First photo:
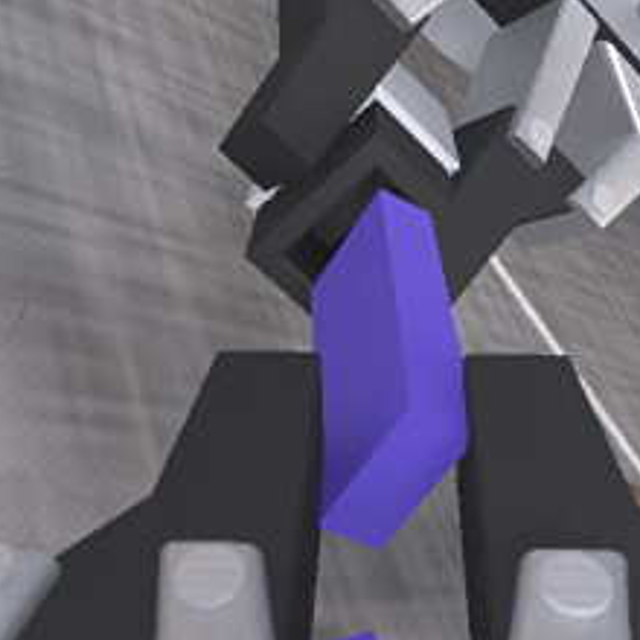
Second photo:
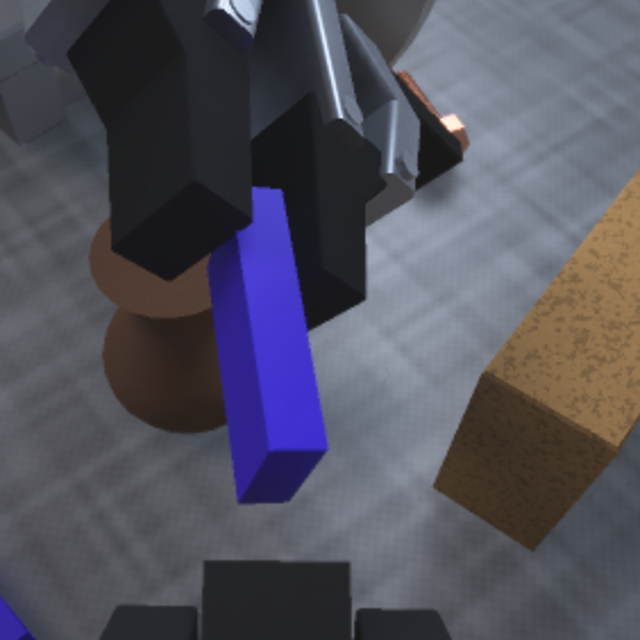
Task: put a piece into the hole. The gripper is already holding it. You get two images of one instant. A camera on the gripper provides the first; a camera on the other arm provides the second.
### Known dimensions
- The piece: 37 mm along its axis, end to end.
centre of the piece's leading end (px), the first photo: (369, 252)
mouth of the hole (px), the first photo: (349, 235)
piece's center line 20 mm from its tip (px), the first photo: (381, 356)
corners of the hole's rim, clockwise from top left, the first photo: (281, 257), (375, 171), (419, 213), (324, 296)
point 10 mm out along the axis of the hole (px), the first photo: (348, 266)
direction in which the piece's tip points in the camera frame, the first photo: [-0.04, -0.50, 0.86]
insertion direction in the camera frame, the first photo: [0.02, -0.36, 0.93]
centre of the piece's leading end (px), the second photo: (280, 478)
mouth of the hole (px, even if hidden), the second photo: (276, 582)
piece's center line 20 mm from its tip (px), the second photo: (258, 338)
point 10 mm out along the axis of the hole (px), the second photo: (277, 503)
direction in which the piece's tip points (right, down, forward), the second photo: [0.14, 0.93, -0.35]
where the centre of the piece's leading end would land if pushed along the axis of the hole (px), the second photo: (278, 576)
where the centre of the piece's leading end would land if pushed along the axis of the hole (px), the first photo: (369, 215)
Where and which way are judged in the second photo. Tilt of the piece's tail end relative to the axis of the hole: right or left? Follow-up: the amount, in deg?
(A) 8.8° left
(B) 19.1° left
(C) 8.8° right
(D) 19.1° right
A
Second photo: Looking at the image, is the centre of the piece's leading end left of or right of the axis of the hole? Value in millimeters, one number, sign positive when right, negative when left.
0.3
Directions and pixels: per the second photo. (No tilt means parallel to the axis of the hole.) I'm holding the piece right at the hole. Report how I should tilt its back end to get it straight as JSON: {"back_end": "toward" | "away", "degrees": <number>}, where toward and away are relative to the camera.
{"back_end": "toward", "degrees": 3.5}
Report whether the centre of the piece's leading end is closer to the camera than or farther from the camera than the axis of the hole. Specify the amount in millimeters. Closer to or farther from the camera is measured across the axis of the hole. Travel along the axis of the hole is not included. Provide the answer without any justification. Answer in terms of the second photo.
3.9 mm closer
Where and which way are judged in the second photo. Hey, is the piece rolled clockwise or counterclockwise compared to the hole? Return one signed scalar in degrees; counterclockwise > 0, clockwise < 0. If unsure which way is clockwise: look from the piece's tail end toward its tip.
15.3
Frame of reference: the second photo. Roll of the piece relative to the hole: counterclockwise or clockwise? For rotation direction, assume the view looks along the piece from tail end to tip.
counterclockwise
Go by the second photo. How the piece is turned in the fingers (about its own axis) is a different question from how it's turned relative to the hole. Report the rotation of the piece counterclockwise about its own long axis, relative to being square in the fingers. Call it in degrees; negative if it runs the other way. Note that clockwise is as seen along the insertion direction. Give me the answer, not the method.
-31.4
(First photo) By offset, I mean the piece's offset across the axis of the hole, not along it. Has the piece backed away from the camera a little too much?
No
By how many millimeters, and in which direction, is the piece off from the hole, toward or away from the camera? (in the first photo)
3.0 mm toward the camera
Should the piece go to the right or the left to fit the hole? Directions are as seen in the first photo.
It should go to the left.
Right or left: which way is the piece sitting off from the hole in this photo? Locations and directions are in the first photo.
right
